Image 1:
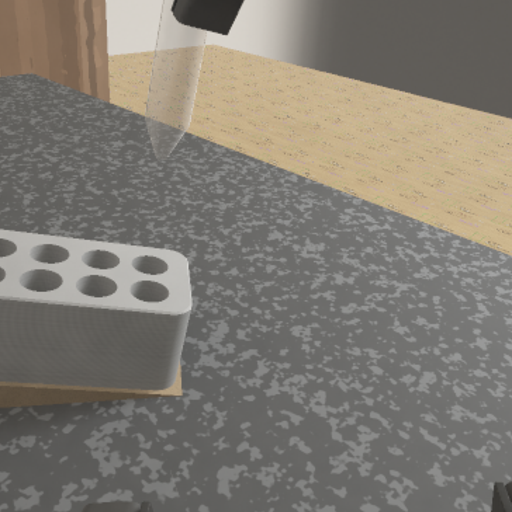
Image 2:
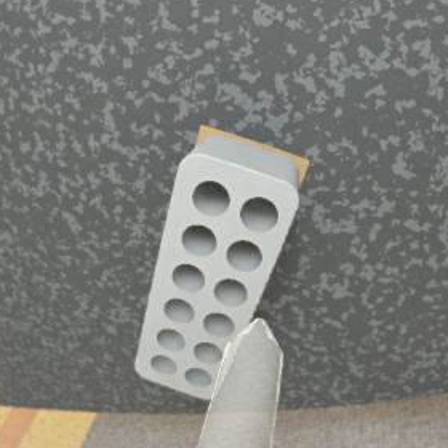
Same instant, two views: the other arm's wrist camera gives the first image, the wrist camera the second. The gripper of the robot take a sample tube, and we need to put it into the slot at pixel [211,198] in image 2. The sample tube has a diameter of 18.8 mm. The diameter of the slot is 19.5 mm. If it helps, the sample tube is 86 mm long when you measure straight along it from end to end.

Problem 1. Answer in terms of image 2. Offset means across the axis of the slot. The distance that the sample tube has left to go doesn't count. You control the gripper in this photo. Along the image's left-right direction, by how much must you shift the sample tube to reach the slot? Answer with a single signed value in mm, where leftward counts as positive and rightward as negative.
+36.1 mm
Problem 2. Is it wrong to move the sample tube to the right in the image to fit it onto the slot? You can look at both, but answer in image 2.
Yes
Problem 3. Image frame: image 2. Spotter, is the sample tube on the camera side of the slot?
No
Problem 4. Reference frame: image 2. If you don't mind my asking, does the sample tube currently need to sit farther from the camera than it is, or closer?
closer
